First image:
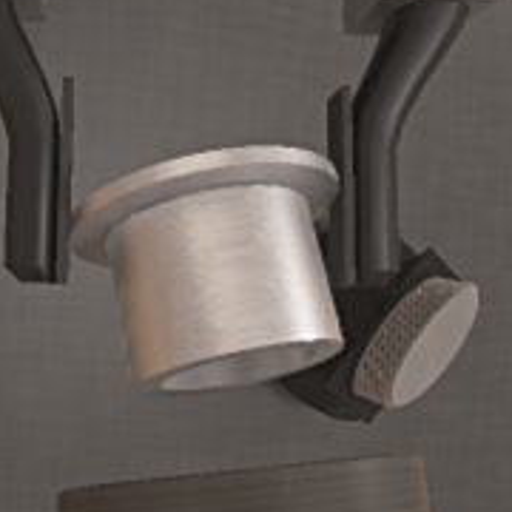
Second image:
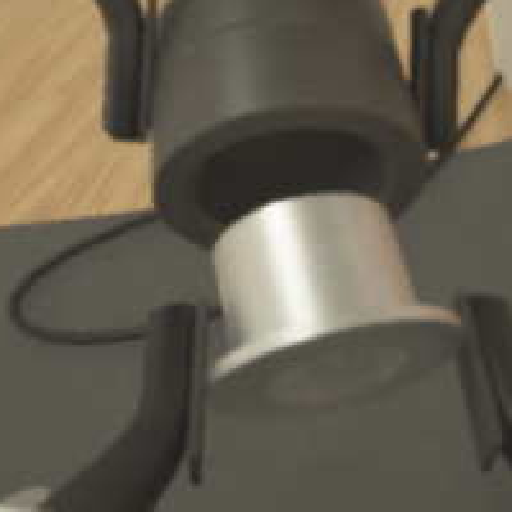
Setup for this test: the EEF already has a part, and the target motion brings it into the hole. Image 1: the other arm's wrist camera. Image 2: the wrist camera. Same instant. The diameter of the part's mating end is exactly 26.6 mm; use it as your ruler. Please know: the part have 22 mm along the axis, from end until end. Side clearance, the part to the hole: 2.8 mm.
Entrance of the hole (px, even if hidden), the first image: [239, 479]
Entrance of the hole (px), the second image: [291, 193]
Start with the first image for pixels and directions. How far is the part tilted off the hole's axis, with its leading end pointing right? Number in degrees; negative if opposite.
6
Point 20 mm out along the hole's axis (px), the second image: [305, 301]
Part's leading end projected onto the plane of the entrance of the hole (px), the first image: [249, 476]
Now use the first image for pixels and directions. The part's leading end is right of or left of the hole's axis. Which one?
Right
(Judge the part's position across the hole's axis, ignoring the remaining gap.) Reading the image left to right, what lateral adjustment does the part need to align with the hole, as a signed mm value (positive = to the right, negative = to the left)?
-1.2 mm
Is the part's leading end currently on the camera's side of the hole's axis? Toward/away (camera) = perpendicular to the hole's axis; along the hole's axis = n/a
Yes
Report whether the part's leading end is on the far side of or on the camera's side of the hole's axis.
Camera's side
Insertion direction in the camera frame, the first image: [0.08, 0.88, -0.46]
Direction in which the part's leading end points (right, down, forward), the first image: [0.18, 0.87, -0.46]
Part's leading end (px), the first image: [238, 370]
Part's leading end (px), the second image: [302, 243]
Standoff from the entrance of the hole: 13.2 mm
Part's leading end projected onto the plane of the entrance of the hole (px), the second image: [292, 171]
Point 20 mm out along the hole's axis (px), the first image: [224, 329]
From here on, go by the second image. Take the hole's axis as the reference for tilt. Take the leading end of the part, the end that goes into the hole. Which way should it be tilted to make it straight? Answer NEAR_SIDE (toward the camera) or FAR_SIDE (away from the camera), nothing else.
FAR_SIDE
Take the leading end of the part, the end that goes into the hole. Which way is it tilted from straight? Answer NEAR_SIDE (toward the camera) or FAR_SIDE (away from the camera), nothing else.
NEAR_SIDE
